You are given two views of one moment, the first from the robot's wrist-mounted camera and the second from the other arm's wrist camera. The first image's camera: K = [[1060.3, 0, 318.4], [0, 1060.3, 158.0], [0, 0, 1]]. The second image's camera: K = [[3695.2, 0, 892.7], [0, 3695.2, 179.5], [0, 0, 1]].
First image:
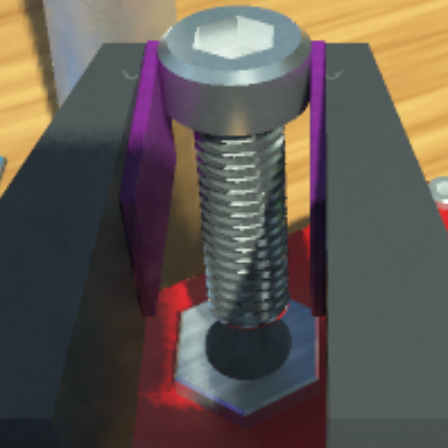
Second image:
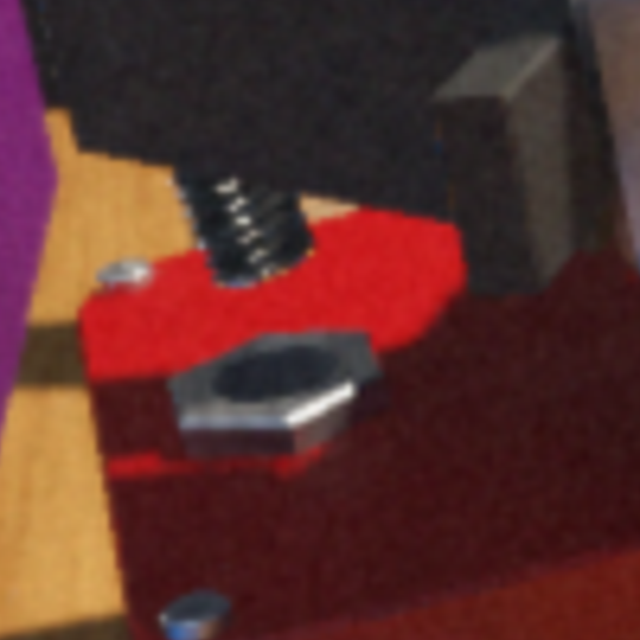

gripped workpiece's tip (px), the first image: (248, 302)
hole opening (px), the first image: (248, 342)
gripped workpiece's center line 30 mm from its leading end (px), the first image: (237, 88)
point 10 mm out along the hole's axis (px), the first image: (244, 294)
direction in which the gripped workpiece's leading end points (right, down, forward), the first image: [0.00, 0.82, 0.58]
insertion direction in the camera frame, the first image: [0.00, 0.70, 0.71]
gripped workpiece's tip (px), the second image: (266, 264)
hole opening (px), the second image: (275, 374)
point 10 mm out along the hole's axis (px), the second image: (250, 270)
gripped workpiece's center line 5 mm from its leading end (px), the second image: (245, 213)
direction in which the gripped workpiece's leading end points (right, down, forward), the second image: [0.31, 0.89, 0.32]
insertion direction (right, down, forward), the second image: [0.15, 0.92, 0.37]
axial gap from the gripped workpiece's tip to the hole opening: 10.2 mm
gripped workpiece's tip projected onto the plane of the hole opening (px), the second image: (291, 370)
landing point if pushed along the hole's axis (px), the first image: (252, 351)
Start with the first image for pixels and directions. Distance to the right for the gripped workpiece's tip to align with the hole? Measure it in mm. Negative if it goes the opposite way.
-0.5
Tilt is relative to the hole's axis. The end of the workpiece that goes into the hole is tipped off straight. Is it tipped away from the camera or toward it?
toward
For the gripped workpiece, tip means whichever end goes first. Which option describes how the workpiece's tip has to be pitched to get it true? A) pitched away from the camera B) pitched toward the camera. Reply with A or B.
A
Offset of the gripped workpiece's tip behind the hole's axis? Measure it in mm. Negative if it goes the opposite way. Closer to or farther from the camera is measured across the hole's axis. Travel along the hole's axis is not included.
-1.3
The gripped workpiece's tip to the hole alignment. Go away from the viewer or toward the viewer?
away
